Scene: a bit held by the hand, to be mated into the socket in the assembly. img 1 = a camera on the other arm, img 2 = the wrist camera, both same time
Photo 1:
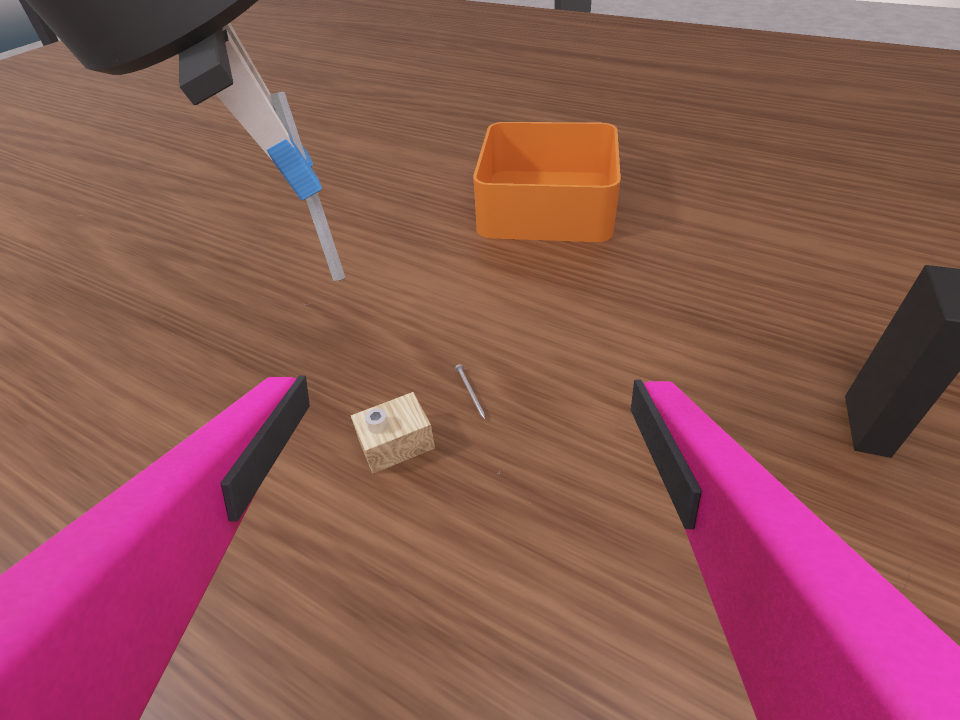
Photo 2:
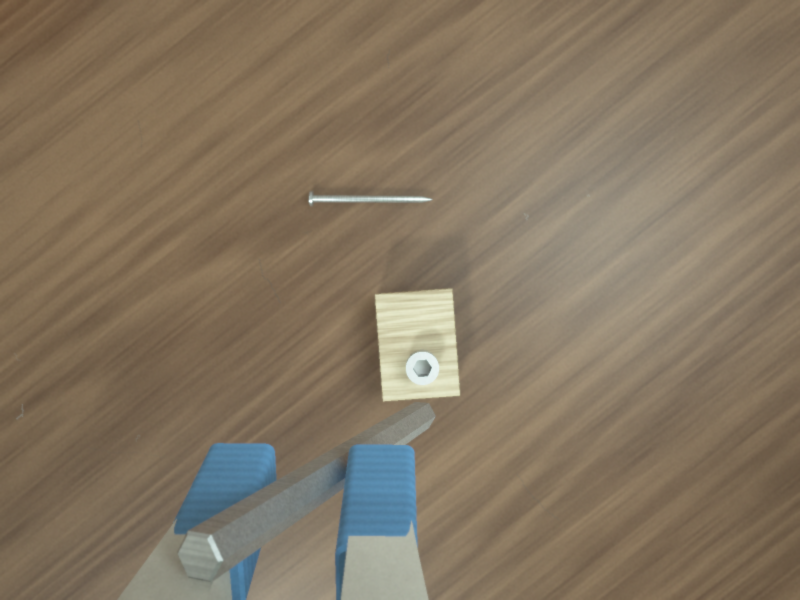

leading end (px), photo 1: (339, 279)
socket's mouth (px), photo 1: (375, 416)
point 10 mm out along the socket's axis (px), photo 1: (372, 404)
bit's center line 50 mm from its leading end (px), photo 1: (298, 157)
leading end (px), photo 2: (422, 414)
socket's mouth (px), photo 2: (422, 368)
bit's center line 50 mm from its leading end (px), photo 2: (303, 490)
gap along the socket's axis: 88.8 mm
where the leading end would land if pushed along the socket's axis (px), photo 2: (415, 365)
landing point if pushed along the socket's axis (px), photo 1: (376, 412)
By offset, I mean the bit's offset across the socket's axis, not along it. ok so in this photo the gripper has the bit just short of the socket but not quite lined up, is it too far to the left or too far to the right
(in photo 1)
too far to the right
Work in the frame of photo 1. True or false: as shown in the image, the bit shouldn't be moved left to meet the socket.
False
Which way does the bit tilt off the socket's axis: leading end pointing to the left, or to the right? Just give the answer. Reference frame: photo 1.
right
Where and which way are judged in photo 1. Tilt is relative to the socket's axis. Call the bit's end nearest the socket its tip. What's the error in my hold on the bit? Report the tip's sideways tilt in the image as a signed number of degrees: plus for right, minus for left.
3°
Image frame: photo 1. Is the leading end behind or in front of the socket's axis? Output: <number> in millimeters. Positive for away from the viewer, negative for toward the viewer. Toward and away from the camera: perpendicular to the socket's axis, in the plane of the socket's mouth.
2.2
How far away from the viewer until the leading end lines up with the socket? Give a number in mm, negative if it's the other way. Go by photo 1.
-2.2
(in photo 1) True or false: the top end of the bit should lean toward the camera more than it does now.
True
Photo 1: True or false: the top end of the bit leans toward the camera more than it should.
False
